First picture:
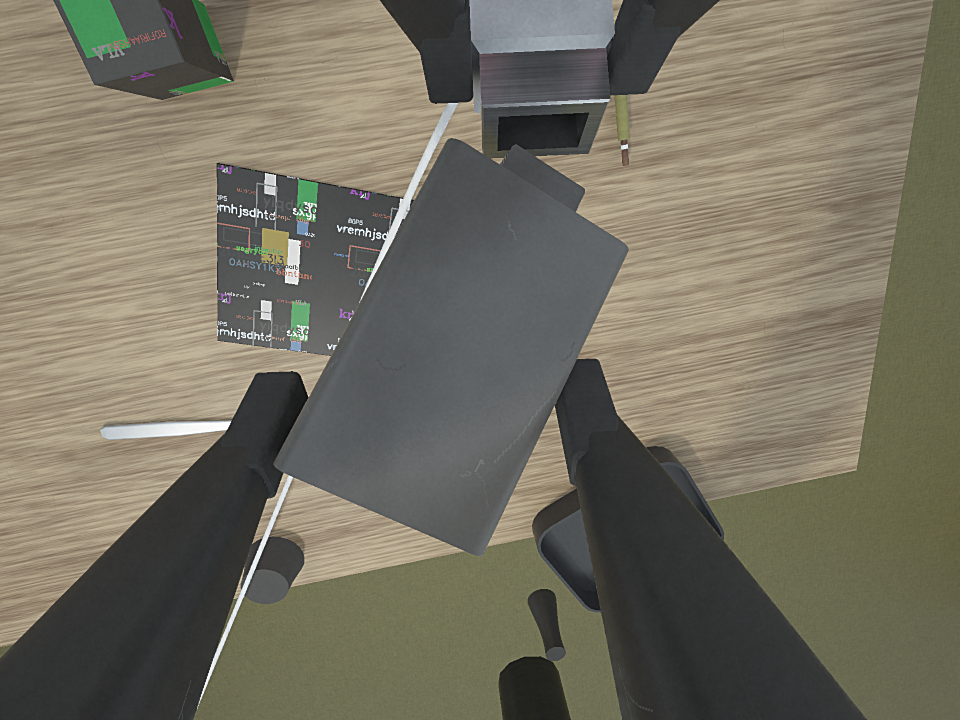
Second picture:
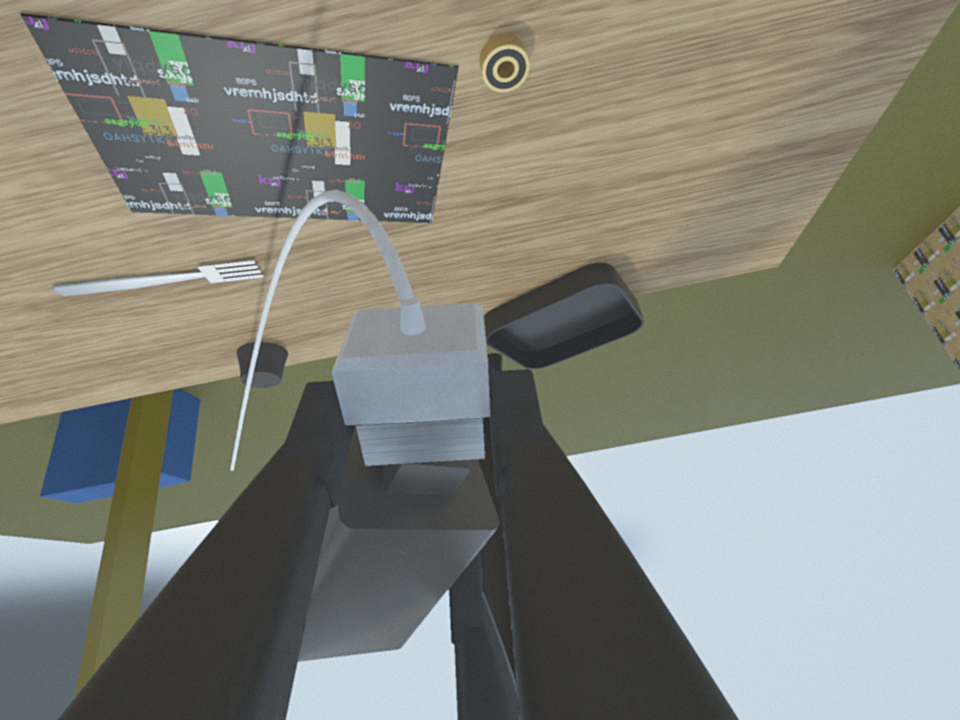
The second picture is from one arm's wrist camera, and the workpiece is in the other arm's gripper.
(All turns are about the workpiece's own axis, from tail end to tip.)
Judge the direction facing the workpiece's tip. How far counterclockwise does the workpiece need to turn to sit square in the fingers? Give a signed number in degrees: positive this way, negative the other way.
-15.7

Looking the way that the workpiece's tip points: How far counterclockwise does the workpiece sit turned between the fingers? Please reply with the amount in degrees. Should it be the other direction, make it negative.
-15.7
